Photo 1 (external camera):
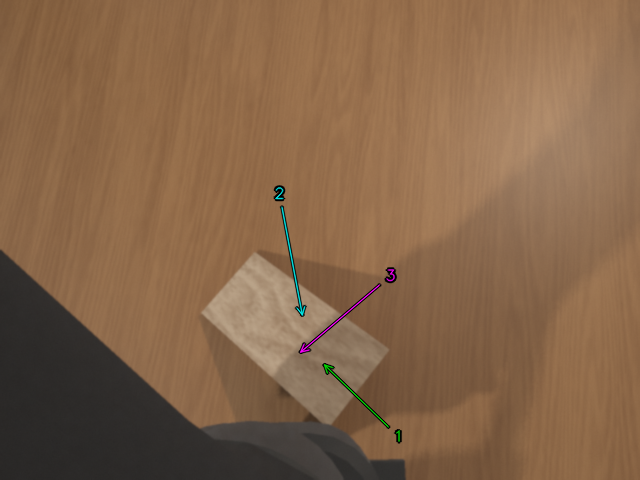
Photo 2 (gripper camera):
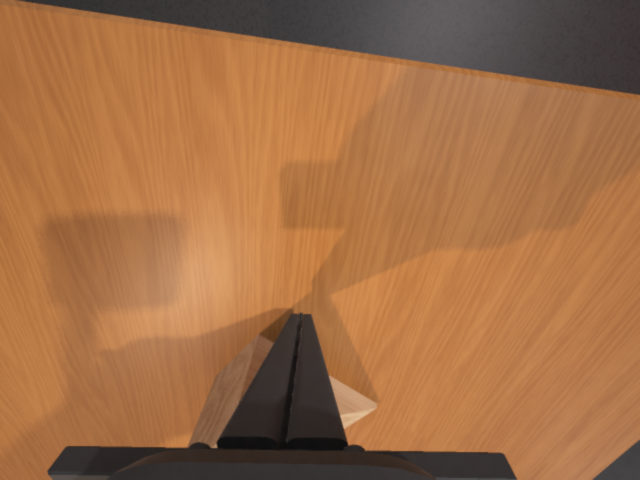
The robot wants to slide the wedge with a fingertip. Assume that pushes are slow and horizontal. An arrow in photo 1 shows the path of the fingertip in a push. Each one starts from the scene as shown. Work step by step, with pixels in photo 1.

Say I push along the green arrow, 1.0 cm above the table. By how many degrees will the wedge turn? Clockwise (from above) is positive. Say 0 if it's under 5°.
Center of mass: (307, 347)
Path: (388, 426) to (324, 364)
The line of the push goes through the center of mass.
That leaves almost no lever to turn it.
Answer: 0

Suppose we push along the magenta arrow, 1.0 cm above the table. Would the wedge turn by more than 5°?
Center of mass: (307, 347)
Path: (379, 285) to (300, 352)
Looking along the push, its line passes 0.1 cm right of the center of mass.
That leaves almost no lever to turn it.
Answer: No.
